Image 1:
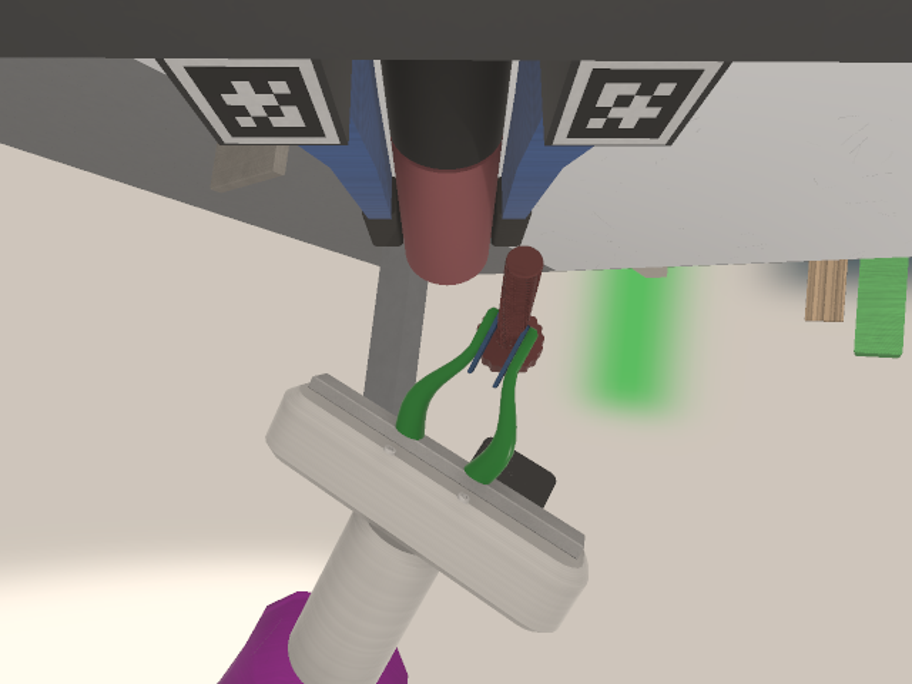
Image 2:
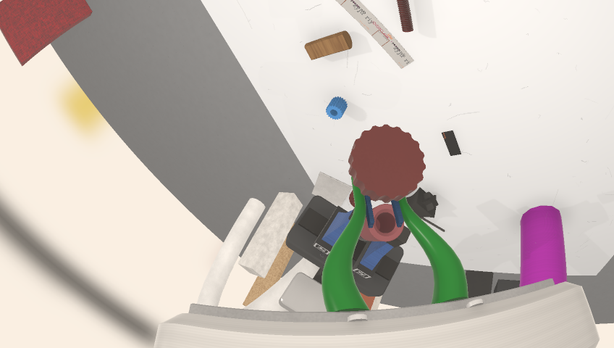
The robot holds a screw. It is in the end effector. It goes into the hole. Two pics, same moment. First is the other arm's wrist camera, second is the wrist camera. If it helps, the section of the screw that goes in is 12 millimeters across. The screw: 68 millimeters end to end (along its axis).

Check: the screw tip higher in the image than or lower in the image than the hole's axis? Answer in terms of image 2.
Higher

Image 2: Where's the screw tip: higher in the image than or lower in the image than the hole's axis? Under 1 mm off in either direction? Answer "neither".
Higher

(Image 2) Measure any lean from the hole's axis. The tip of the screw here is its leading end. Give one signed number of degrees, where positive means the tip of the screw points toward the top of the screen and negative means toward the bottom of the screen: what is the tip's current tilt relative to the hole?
-4

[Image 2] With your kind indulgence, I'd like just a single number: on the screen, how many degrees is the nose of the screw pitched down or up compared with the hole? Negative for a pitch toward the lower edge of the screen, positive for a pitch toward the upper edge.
-4°
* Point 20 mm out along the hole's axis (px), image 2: (396, 220)
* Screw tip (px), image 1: (524, 260)

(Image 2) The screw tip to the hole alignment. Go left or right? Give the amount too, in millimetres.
19.1 mm right

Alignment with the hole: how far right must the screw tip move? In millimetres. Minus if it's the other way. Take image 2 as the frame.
19.1
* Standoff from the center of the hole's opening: 7.3 mm
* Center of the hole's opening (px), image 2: (386, 222)
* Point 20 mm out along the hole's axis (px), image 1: (447, 287)
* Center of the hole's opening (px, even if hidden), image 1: (447, 250)
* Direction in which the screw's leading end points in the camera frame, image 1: [-0.02, -0.38, -0.92]
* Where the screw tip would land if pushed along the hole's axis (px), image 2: (356, 200)
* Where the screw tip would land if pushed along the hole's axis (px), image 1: (528, 246)
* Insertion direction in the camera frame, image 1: [0.01, -0.43, -0.90]
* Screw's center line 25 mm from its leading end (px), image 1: (517, 298)
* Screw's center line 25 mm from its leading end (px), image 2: (366, 188)
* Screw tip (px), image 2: (358, 199)

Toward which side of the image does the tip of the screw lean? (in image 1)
Left

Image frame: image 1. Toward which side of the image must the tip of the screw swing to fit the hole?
Right
